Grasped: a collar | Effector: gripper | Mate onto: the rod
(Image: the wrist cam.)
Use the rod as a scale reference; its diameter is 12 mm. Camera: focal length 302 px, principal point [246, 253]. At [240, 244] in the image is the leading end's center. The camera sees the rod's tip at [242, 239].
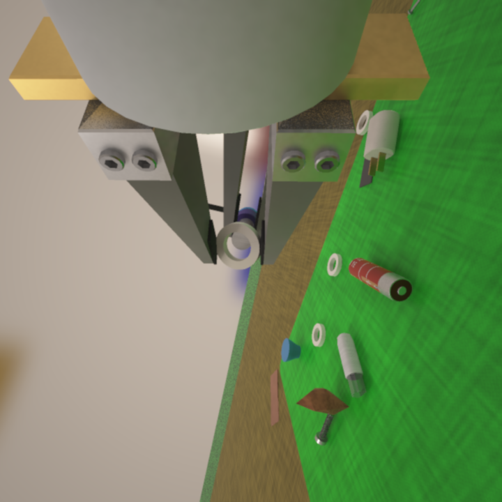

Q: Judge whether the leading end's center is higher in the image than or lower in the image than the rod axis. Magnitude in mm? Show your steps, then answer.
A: Leading end at [240, 244], rod at [242, 239]
Gap along the axis ≈ 6.7 mm
Pushed straight on, it lands at [240, 242]
Its miss has a component of 2.5 px down in the image
Scale that way ≈ 1.71 px/mm
Offset = 2.5 / 1.71 = 1.5 mm
=> 1.5 mm lower

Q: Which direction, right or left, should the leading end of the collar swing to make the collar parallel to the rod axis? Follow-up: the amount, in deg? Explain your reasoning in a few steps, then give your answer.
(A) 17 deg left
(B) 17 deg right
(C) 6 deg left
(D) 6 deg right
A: Leading end at [240, 244]
10 mm back along its center line: [233, 249]
If it were straight, that would be at [238, 249]
The difference has a component of 5.8 px left
At about 1.92 px/mm, that's 5.8 / 1.92 = 3.0 mm
Its rear end leans asin(3.0 / 10) = 17° that way, so its leading end points right
=> A
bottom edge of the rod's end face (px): [242, 249]
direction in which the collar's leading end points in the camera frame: [0.35, -0.24, 0.91]
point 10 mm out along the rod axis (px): [240, 243]
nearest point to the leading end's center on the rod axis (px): [241, 242]
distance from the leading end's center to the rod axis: 1.6 mm
